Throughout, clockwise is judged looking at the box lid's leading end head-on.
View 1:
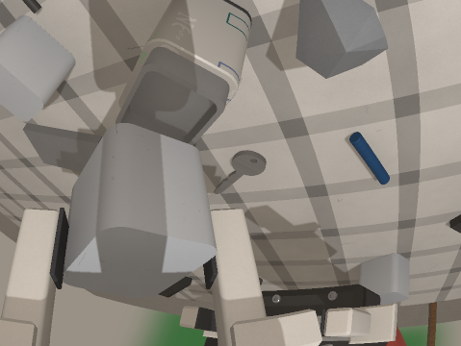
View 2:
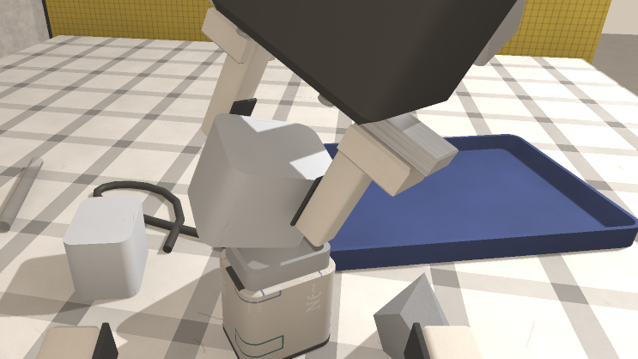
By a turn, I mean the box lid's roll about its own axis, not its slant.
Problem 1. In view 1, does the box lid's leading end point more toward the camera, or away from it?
away
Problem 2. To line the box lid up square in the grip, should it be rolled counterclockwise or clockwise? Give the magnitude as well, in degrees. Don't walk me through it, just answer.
26.0° clockwise
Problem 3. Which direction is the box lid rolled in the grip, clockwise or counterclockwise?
counterclockwise
